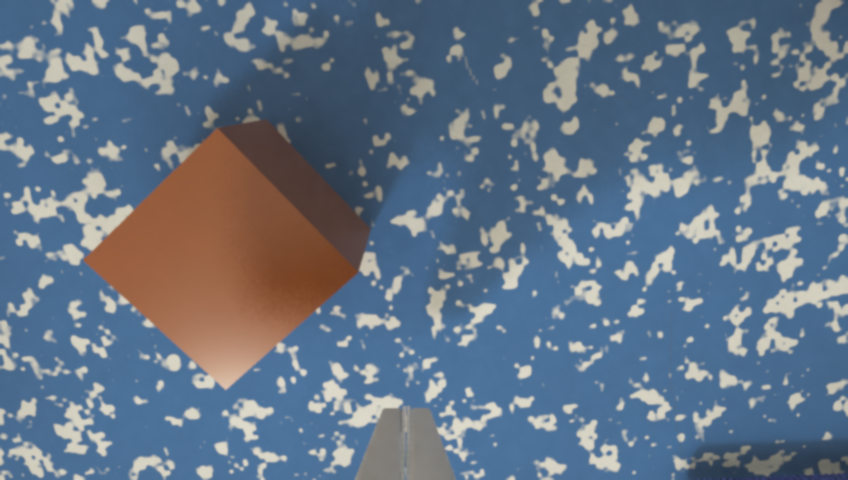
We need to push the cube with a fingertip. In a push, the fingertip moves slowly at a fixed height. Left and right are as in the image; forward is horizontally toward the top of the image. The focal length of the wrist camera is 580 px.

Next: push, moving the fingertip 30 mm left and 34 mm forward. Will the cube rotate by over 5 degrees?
No.

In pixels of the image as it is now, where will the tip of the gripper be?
[279, 294]
